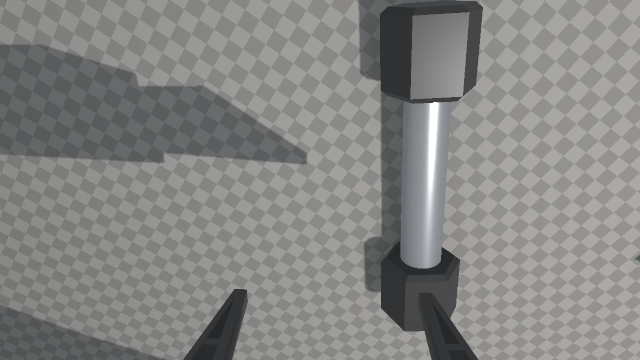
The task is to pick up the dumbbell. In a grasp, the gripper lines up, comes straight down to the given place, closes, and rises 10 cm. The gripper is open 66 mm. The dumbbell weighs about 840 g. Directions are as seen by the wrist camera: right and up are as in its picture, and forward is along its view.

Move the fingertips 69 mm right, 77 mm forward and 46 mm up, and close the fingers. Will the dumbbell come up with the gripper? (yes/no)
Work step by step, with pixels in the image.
Open fingertips: [390, 178] and [508, 179]
Their height above the table: 16 mm
Way in: clear.
The fingers overlap it by 17 mm from their tips.
Width at the pads: 23 mm
Once gripped, the pads press on it head-on.
Weight: about 840 g
Center of mass: [423, 182], 1 mm horizontally from the middle of where it's gripped
The pads can hold that.
Answer: yes

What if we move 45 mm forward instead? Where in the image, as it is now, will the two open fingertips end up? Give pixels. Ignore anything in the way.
[262, 270] and [397, 273]

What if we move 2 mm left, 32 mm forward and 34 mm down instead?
[253, 350] and [397, 353]

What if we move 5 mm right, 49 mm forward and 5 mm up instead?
[273, 258] and [405, 260]

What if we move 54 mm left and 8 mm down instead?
[108, 316] and [277, 320]

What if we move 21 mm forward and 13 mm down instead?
[255, 311] and [407, 314]
